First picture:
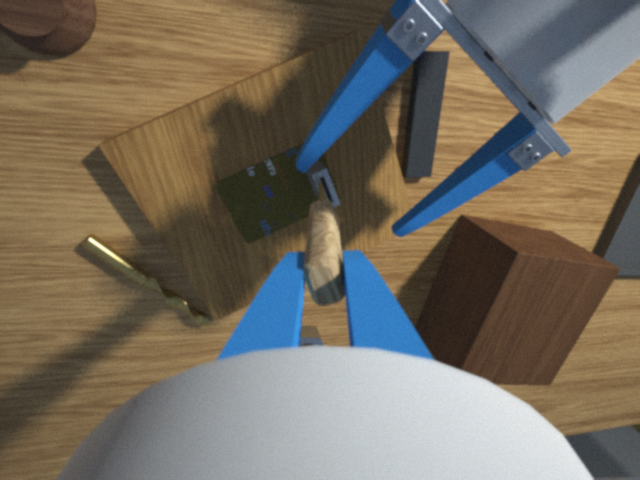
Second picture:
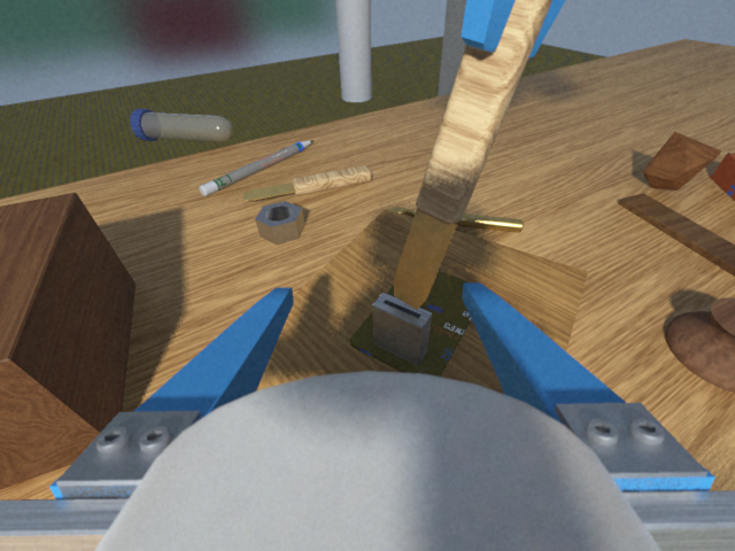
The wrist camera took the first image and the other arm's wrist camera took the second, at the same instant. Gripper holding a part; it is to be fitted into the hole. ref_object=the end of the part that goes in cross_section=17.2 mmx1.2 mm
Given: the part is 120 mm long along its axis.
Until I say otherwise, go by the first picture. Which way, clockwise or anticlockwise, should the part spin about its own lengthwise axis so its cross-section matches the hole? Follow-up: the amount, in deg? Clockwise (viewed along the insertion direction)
4 deg anticlockwise

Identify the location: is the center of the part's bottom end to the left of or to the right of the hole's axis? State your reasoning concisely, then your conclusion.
Tip at (324, 191), hole at (326, 190)
Gap along the axis ≈ 2.4 mm
Pushed straight in, it lands at (323, 190)
Its miss has a component of 3.4 px to the left
Scale that way ≈ 1.56 px/mm
Offset = 3.4 / 1.56 = 2.2 mm
=> left

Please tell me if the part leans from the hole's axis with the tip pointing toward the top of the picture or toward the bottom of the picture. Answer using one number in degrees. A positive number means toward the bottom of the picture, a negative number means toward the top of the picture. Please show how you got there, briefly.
Tip at (324, 191)
50 mm back along its center line: (324, 218)
If it were straight, that would be at (348, 223)
The difference has a component of 6.0 px toward the top of the picture
At about 1.84 px/mm, that's 6.0 / 1.84 = 3.3 mm
Its rear end leans asin(3.3 / 50) = 4° that way, so its tip points toward the bottom of the picture
=> 4

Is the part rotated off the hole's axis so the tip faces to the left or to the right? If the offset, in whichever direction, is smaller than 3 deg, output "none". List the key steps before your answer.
Tip at (324, 191)
50 mm back along its center line: (324, 218)
If it were straight, that would be at (348, 223)
The difference has a component of 23.7 px to the left
At about 1.92 px/mm, that's 23.7 / 1.92 = 12.3 mm
Its rear end leans asin(12.3 / 50) = 14° that way, so its tip points to the right
=> right

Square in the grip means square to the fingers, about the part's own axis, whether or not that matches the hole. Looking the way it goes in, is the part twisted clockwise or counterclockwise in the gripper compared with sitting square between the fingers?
It's twisted counterclockwise in the gripper.

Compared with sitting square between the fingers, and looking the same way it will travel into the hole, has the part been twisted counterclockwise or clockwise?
counterclockwise
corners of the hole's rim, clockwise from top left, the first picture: (319, 177), (323, 176), (333, 201), (329, 203)
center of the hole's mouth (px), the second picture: (401, 308)
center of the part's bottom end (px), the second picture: (405, 302)
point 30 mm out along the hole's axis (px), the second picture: (404, 258)
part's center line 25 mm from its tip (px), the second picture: (421, 258)
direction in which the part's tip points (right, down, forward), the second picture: [-0.22, 0.78, 0.59]
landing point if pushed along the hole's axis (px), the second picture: (405, 306)

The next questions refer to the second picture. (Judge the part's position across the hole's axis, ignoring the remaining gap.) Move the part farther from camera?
No

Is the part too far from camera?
Yes
